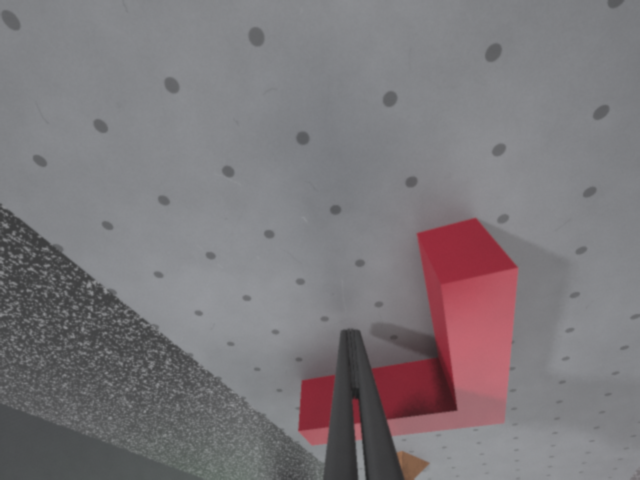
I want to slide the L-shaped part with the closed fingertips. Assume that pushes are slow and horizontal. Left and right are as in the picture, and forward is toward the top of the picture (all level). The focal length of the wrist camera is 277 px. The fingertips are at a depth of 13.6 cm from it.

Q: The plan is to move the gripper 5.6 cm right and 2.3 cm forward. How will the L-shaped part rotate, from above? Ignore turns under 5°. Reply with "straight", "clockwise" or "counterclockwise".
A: clockwise

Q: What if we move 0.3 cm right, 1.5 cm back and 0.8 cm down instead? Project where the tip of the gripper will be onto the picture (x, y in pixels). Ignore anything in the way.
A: (351, 338)
